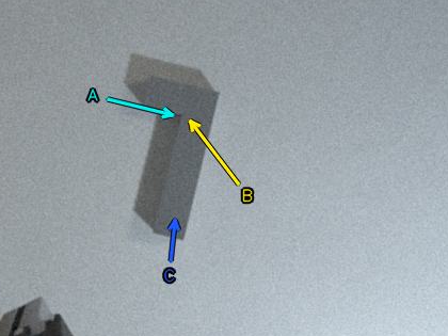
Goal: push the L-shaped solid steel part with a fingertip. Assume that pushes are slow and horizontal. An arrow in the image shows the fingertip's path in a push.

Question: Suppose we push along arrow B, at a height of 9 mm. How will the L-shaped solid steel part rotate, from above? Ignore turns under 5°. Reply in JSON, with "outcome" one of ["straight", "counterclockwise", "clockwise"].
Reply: {"outcome": "counterclockwise"}
